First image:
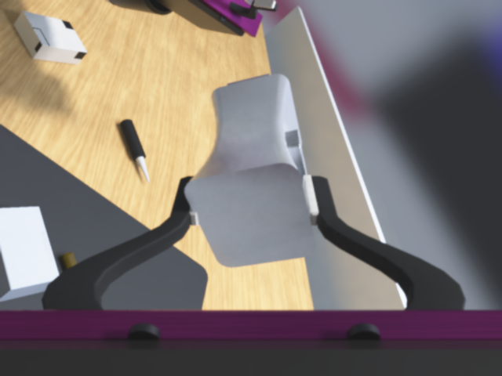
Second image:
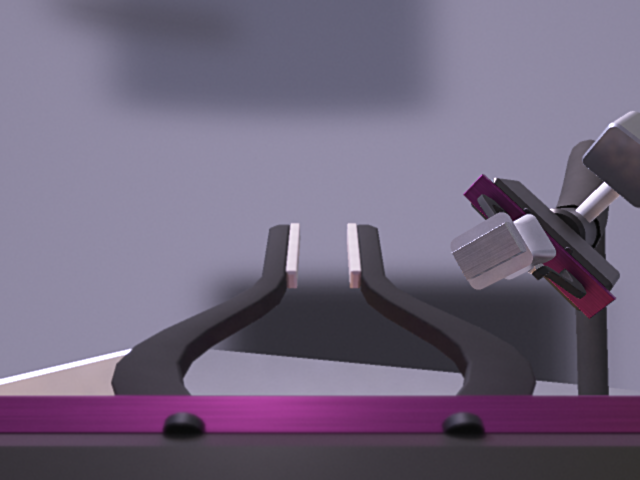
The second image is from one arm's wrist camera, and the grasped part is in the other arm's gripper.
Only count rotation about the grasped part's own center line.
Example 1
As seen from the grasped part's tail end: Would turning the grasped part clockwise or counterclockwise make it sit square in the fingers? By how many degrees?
clockwise, 14.5°
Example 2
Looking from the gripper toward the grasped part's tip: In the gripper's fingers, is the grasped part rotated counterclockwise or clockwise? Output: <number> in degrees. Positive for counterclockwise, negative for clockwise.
14.5
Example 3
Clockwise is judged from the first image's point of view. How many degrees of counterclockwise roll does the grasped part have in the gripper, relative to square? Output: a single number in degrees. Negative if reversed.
14.5
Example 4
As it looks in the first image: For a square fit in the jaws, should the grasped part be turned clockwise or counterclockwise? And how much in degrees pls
clockwise, 14.5°
